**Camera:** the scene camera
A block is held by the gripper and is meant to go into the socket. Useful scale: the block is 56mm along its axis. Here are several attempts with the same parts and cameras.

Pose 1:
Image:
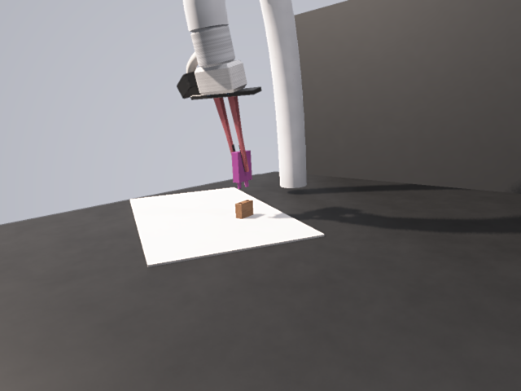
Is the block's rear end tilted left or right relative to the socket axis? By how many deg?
0 degrees

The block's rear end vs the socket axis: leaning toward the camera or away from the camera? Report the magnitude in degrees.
0 degrees

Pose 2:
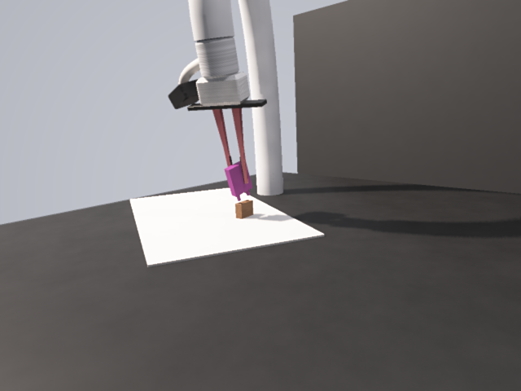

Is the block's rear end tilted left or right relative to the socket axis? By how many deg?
left, 11 degrees

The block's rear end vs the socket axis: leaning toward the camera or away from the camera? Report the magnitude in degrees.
toward, 15 degrees

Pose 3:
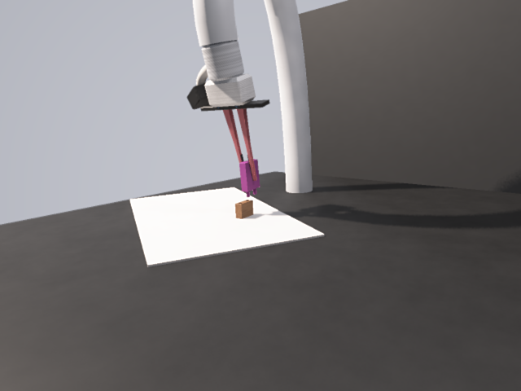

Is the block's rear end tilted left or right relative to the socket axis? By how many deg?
left, 2 degrees

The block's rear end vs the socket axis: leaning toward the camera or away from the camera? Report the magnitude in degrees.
toward, 4 degrees

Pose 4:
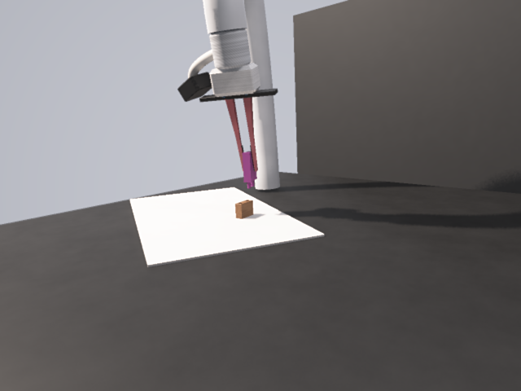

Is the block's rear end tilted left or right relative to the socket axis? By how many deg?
0 degrees

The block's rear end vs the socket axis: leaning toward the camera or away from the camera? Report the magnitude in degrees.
0 degrees

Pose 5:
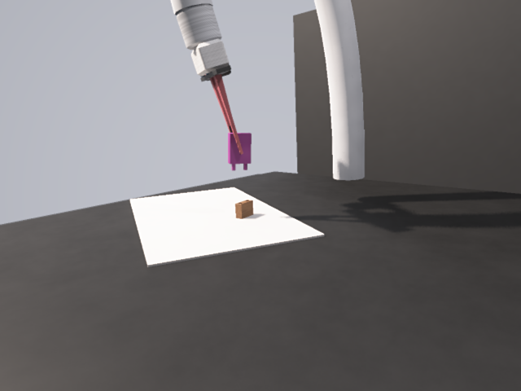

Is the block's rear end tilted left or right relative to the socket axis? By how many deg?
right, 3 degrees

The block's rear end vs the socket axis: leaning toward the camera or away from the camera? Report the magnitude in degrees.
toward, 3 degrees
